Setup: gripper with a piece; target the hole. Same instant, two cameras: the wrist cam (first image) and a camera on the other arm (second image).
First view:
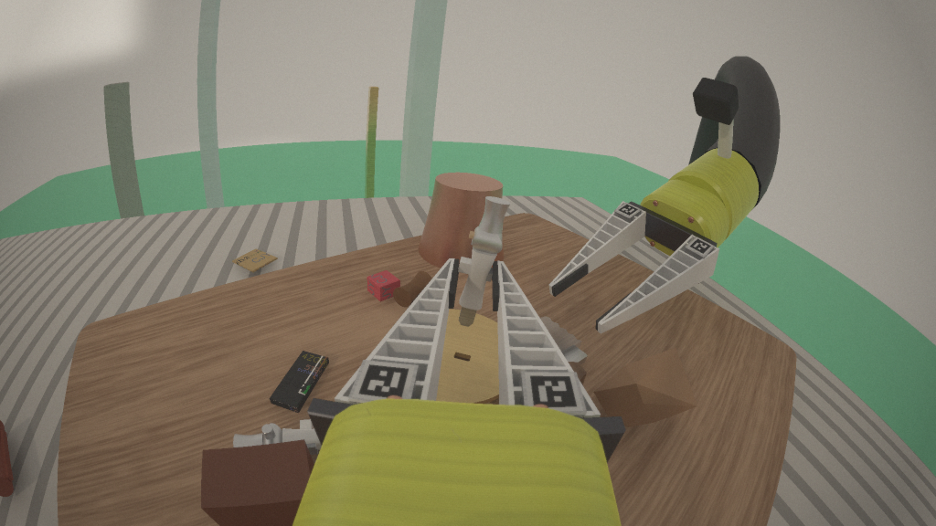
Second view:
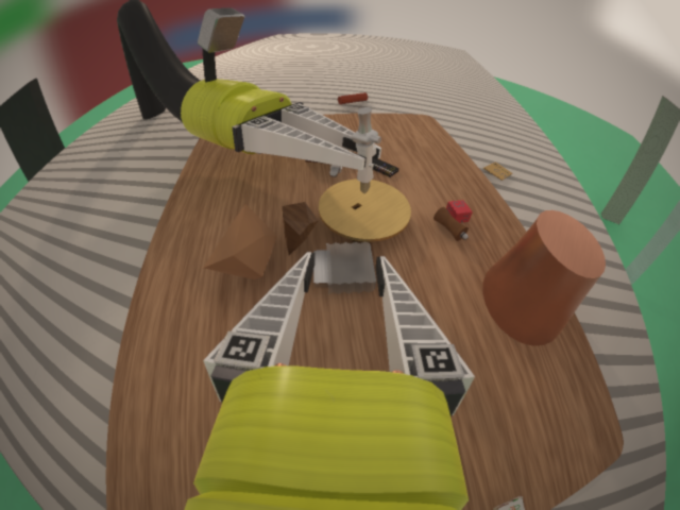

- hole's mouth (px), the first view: [462, 356]
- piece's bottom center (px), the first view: [464, 324]
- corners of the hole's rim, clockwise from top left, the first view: [455, 351], [471, 355], [469, 361], [453, 357]
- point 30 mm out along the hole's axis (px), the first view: [468, 315]
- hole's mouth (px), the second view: [356, 206]
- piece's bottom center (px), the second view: [365, 192]
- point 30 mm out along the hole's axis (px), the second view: [358, 178]
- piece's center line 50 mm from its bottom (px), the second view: [365, 141]
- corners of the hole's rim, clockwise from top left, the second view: [350, 207], [358, 202], [362, 205], [355, 210]
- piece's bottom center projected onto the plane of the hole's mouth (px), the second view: [363, 208]
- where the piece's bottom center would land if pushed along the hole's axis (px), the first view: [461, 348]

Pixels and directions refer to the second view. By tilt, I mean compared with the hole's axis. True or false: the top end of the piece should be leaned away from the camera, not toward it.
True

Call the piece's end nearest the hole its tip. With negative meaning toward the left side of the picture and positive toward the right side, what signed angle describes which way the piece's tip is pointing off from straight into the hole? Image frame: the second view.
+4°

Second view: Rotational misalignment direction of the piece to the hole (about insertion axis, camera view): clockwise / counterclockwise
counterclockwise

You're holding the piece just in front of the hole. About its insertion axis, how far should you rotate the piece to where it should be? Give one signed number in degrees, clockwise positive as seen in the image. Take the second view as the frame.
+9°

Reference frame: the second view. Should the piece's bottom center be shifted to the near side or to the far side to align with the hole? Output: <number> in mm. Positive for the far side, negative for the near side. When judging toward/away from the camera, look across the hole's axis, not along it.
2.5

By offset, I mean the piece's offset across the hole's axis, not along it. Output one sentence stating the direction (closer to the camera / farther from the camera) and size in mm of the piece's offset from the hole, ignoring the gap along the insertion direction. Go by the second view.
The piece is 2.5 mm closer to the camera.

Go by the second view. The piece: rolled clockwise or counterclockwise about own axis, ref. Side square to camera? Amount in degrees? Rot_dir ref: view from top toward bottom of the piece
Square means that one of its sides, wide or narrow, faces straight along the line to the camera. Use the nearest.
Hard to tell from this view: somewhere between 68° clockwise and 27° clockwise. A closer look or another angle would help.
